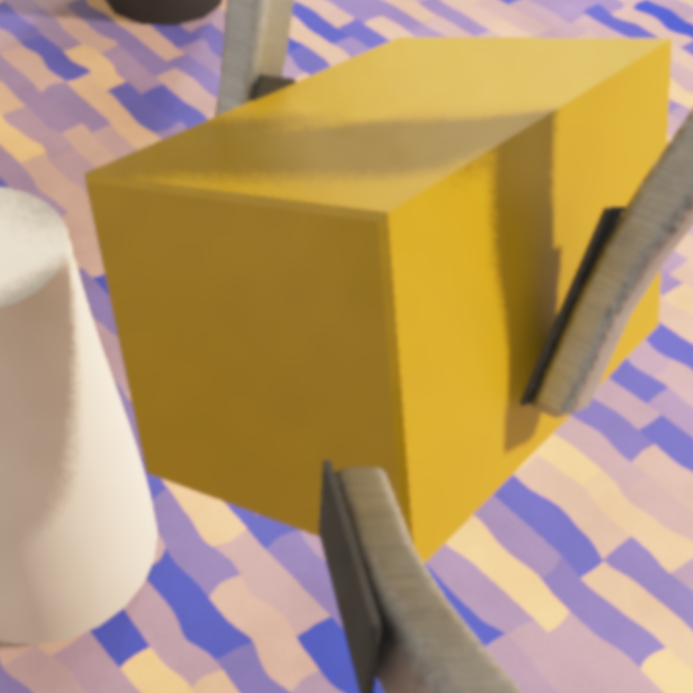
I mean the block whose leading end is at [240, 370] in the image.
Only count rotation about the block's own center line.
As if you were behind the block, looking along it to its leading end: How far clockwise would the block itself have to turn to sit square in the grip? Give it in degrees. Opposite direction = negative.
-16
